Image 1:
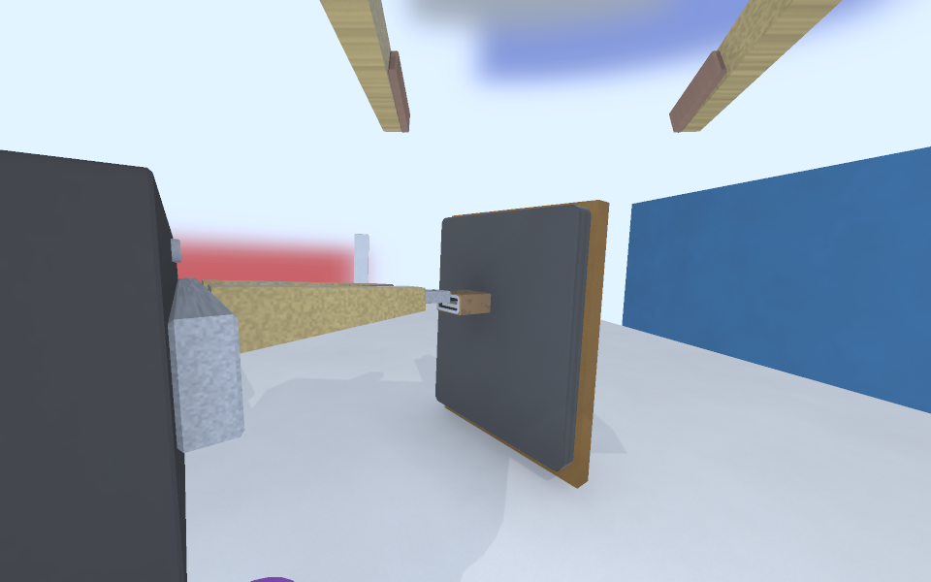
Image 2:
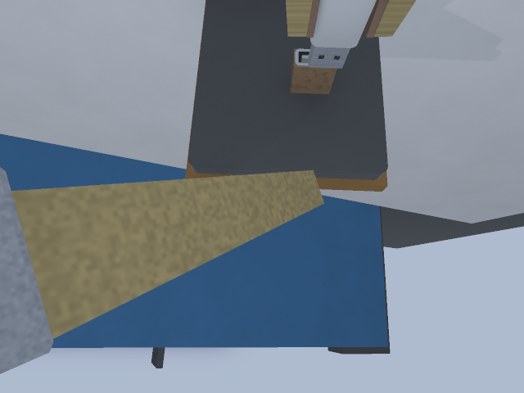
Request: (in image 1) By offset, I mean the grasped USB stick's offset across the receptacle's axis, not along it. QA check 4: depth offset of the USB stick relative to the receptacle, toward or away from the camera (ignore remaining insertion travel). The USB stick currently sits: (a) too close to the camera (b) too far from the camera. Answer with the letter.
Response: b

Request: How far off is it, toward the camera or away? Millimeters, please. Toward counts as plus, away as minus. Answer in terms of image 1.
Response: -3 mm

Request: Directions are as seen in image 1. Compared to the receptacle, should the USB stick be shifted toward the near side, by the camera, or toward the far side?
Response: Toward the near side, 3 mm.

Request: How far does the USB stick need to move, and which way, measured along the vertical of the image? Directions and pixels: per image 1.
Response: 3 mm toward the bottom
